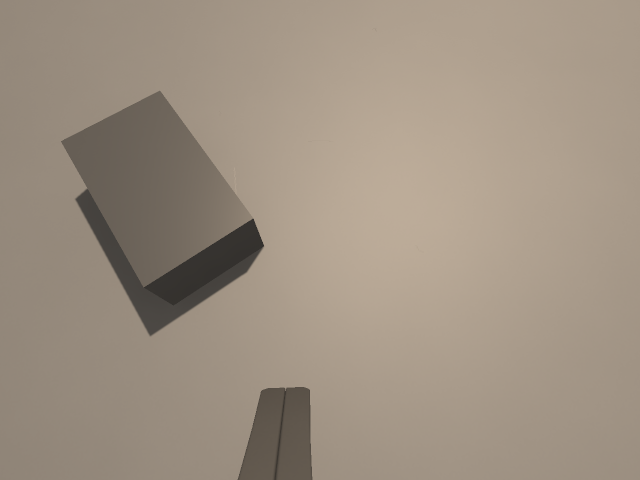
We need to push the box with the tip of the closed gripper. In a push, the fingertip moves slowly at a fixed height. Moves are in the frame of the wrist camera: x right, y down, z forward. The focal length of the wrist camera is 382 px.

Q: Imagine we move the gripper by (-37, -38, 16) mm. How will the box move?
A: It slides, and turns clockwise by about 10° (seen from above).

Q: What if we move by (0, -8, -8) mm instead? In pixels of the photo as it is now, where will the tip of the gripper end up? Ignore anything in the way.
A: (283, 373)

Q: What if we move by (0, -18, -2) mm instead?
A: (285, 330)
